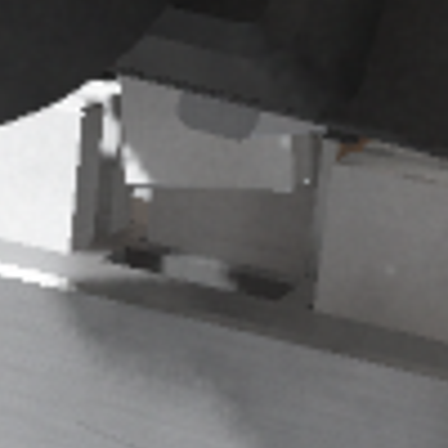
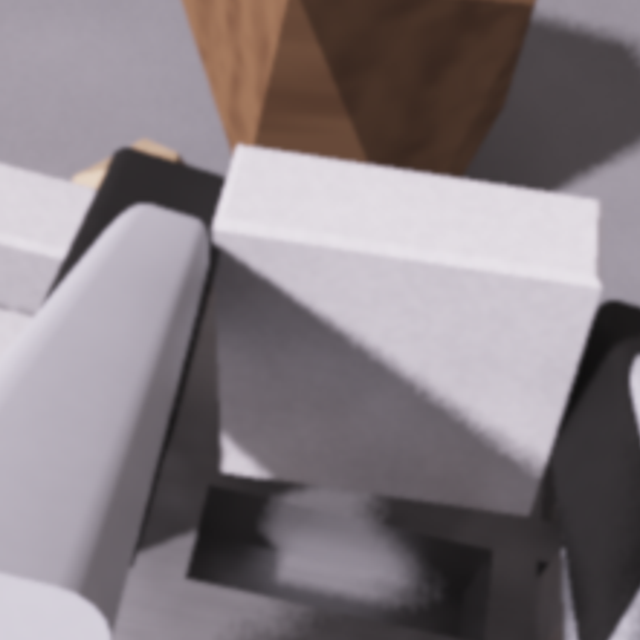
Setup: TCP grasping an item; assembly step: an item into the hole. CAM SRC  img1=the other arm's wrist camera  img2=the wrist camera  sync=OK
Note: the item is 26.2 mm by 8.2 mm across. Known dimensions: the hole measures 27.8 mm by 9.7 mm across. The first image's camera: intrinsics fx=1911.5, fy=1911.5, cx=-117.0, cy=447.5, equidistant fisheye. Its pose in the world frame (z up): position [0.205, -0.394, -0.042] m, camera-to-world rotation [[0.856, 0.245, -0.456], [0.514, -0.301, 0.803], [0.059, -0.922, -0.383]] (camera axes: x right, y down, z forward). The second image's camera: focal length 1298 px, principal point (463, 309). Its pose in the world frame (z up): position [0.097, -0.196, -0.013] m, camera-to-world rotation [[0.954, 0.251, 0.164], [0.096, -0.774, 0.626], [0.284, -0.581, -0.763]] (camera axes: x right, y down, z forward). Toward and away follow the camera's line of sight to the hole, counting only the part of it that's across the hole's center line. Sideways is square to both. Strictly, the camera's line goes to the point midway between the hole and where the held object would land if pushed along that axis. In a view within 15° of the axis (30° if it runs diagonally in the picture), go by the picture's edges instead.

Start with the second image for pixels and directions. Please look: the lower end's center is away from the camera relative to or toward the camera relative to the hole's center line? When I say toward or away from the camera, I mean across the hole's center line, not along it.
Away
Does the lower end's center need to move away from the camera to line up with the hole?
No
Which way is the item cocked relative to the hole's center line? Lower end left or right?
Right
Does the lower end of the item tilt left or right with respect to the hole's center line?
Right
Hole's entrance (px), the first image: (199, 273)
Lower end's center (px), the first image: (218, 185)
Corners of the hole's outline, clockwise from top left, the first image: (99, 260), (126, 246), (298, 285), (276, 301)
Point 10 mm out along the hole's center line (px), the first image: (206, 207)
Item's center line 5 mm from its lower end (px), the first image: (216, 151)
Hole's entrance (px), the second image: (345, 563)
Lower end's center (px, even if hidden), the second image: (382, 457)
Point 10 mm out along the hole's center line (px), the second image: (370, 514)
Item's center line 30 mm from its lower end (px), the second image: (413, 224)
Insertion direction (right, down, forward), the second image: [-0.28, 0.58, 0.76]
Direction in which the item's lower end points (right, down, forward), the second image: [-0.12, 0.63, 0.77]
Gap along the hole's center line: 12 mm
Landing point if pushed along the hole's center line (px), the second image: (350, 522)
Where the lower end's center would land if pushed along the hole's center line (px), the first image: (208, 266)
